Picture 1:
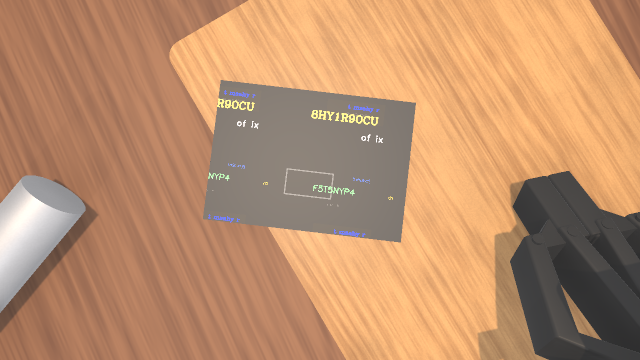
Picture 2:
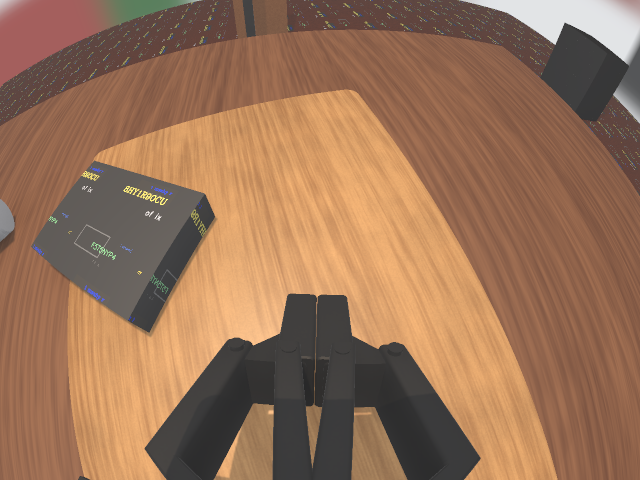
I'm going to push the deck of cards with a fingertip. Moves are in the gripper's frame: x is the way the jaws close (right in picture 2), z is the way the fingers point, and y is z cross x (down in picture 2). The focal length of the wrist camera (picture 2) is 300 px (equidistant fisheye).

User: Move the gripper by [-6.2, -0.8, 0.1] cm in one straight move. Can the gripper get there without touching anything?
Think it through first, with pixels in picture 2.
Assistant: Path of the gripper's tip: [316, 319] to [165, 290]
Height above the table: 1.0 cm to 1.5 cm
After 5.8 cm, a finger hits the deck of cards at [127, 320].
Answer: No

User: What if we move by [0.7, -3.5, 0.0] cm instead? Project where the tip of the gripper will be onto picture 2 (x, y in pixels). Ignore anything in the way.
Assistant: [340, 236]

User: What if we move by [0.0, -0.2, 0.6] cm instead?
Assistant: [316, 305]

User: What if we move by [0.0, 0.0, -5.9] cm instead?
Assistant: [312, 461]
